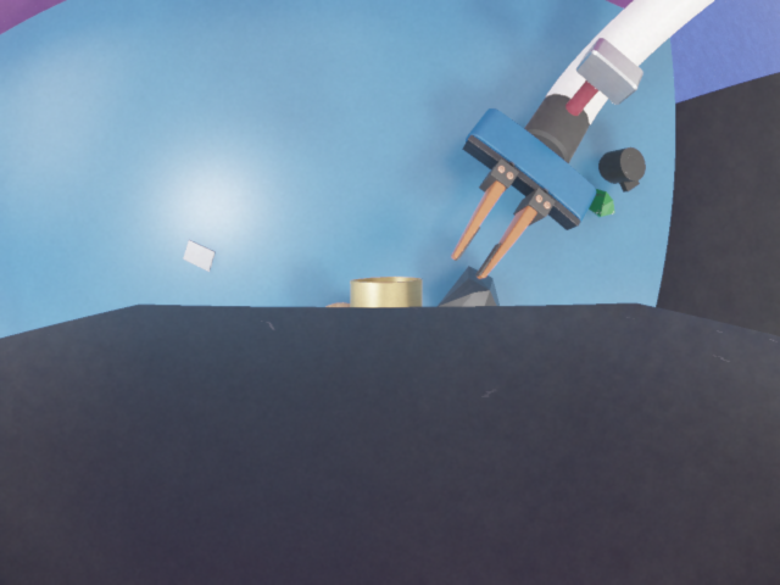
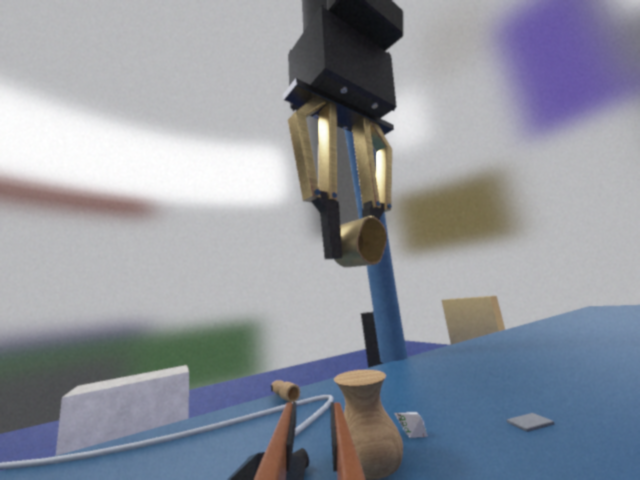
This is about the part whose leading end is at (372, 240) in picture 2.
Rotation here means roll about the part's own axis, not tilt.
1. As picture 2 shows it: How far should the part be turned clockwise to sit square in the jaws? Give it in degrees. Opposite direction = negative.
-31
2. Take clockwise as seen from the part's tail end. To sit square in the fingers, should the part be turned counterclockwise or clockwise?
clockwise
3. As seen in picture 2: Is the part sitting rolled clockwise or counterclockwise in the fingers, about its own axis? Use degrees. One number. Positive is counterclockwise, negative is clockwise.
-31
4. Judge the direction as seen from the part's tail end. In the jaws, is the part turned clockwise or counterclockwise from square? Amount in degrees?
counterclockwise, 31 degrees
